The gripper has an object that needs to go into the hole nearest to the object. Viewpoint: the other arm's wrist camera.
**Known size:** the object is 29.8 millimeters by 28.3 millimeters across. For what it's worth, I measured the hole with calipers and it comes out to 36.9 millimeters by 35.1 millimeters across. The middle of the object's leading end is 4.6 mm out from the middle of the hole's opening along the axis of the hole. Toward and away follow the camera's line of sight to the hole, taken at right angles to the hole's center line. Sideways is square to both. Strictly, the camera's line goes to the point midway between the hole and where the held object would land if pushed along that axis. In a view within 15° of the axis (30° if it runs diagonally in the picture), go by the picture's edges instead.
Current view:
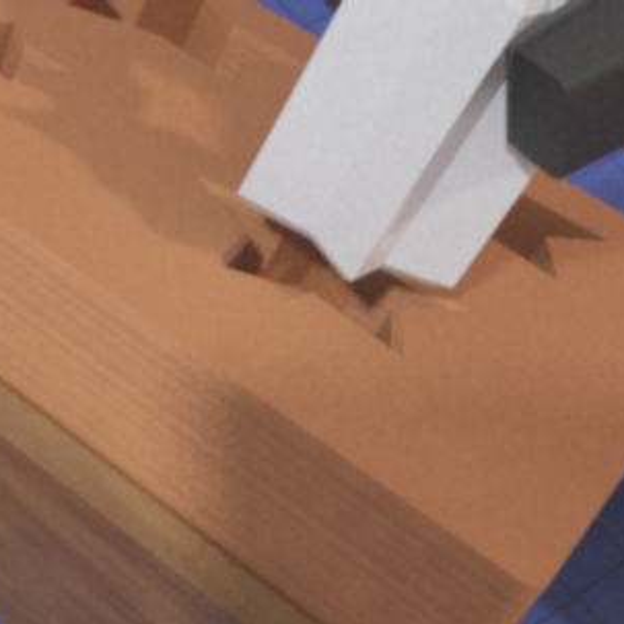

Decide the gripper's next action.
Tilt the object's back end 2 deg to the left, pivoting on its leading end. Twist it 25 deg anticlockwise, as seen from its back end. Shift the object 0.0014 m further from the camera. Then slide it straight in.
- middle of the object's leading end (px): [339, 232]
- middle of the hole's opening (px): [326, 259]
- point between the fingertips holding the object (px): [427, 37]
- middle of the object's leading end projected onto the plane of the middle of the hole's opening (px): [321, 262]
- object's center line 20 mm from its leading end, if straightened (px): [422, 86]
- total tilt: 2 deg
